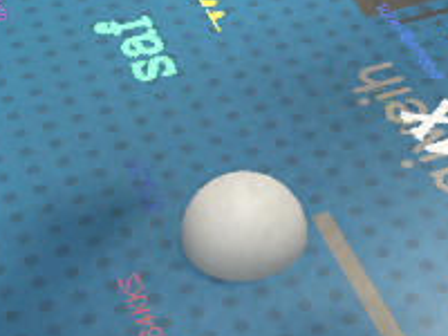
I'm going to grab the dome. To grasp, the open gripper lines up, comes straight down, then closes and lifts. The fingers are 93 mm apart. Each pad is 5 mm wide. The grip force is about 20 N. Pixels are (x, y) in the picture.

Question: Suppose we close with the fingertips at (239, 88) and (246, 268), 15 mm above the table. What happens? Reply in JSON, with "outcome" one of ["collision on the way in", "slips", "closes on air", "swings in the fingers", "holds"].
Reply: {"outcome": "slips"}
